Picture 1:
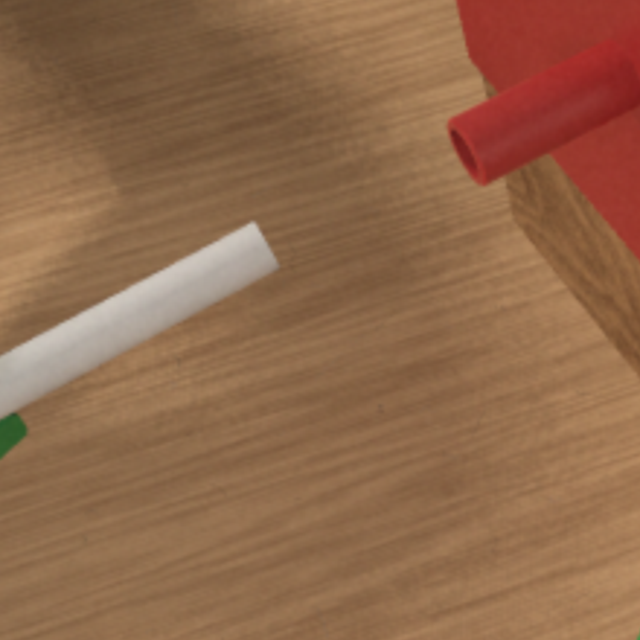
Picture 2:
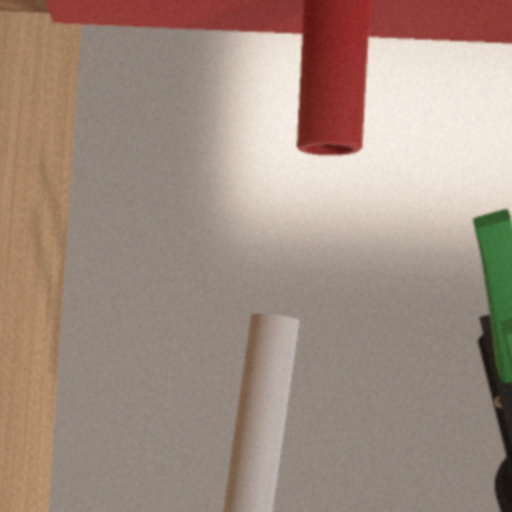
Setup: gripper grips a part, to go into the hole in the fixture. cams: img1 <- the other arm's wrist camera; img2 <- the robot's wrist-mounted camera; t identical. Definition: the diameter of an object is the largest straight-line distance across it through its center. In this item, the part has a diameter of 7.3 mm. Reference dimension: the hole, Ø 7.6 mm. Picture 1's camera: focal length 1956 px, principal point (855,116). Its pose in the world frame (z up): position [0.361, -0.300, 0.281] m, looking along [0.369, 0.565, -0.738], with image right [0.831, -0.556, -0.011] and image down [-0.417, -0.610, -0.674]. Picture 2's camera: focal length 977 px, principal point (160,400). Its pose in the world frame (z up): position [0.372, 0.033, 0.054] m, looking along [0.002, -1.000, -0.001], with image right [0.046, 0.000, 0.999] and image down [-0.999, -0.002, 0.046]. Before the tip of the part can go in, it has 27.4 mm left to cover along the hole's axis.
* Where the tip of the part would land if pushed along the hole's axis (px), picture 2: (284,134)
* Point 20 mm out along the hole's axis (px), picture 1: (332,221)
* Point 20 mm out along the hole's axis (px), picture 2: (322,275)
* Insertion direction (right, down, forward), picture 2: [0.05, -1.00, -0.04]

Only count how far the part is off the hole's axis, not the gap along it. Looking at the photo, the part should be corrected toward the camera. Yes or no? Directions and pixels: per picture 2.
No
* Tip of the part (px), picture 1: (267,244)

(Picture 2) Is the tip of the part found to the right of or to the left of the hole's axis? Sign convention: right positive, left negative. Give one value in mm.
-7.0

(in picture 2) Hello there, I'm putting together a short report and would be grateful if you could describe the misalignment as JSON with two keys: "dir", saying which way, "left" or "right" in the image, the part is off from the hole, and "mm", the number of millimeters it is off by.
{"dir": "left", "mm": 7.0}
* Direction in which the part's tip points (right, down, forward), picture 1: [0.83, -0.47, 0.29]
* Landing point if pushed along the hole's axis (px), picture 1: (444,154)

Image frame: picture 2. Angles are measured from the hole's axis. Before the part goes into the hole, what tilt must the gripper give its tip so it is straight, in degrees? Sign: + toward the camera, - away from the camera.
+4°

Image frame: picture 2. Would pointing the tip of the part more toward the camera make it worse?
No
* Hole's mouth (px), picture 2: (329,149)
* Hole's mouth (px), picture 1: (464,153)

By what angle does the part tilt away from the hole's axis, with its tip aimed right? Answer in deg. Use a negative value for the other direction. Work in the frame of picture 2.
5
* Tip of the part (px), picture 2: (275,317)
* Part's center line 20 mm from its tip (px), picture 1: (130,317)
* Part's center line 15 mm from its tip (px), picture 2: (261,415)

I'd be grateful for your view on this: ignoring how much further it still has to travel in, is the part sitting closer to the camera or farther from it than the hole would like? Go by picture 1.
farther

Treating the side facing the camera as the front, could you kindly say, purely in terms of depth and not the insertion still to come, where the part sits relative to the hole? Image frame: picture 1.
Behind it
